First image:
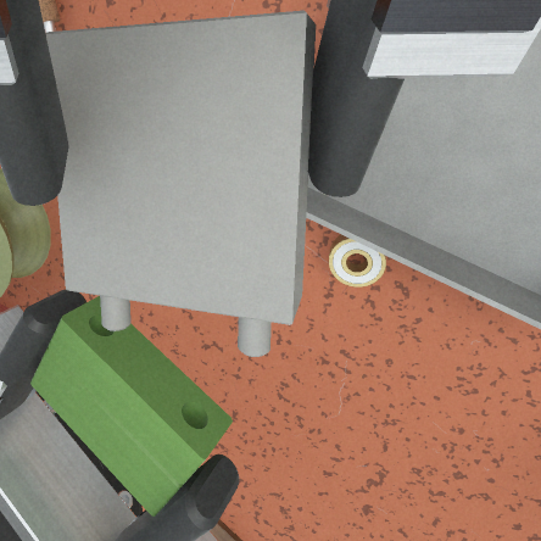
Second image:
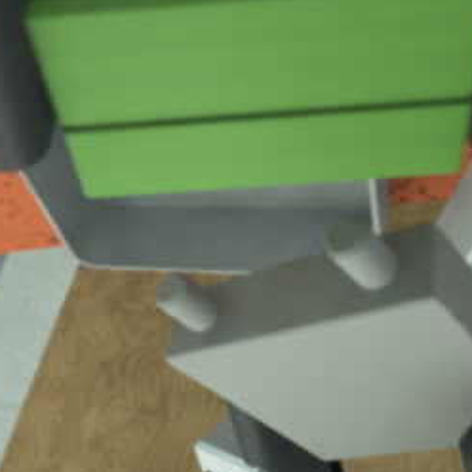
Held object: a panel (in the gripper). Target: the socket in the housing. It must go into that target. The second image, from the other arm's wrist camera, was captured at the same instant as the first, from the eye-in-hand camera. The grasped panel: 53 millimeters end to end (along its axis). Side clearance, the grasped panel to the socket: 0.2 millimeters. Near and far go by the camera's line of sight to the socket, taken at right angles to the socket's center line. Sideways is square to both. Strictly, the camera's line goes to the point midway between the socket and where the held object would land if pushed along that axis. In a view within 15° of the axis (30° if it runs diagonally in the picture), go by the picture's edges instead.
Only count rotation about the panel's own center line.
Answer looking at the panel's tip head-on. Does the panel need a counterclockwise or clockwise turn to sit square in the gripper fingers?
Clockwise

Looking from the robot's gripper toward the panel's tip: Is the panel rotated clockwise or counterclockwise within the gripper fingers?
Clockwise
